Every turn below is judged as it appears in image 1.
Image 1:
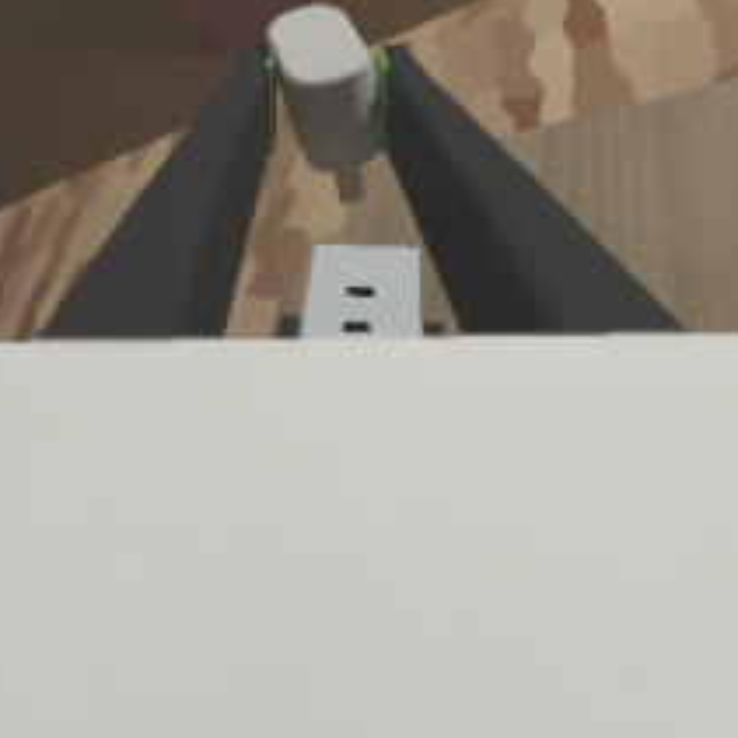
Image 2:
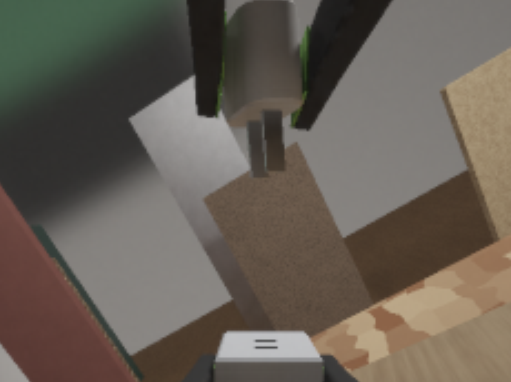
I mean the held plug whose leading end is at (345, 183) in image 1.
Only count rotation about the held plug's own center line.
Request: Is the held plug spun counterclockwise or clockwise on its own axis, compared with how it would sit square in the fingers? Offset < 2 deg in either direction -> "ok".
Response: Counterclockwise
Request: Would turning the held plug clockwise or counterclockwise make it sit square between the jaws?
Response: Clockwise
